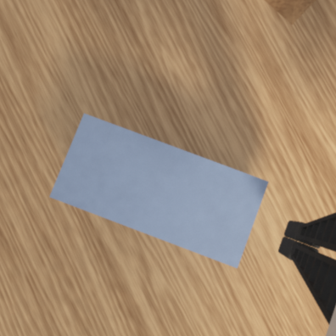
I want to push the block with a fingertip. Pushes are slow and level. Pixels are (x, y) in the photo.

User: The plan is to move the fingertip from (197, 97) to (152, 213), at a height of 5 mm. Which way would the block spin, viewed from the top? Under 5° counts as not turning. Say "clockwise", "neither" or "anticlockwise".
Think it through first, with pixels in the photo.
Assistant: In the photo, it goes mostly down.
The center of mass is at (166, 192). Projected to the push's height, it's at (171, 194).
The push's line passes left of the center of mass.
Pushing down, left of the center of mass, turns it counterclockwise.
Answer: anticlockwise
